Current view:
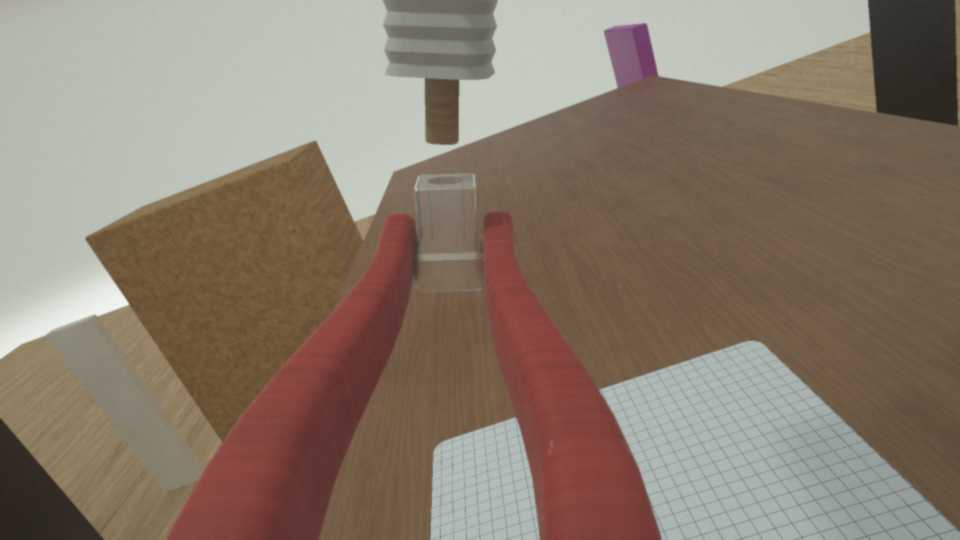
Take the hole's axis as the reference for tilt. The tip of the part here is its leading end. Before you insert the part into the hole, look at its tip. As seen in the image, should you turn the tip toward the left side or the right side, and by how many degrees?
The right side, 3 degrees
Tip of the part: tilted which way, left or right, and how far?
3° to the left
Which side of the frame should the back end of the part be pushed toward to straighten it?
Left
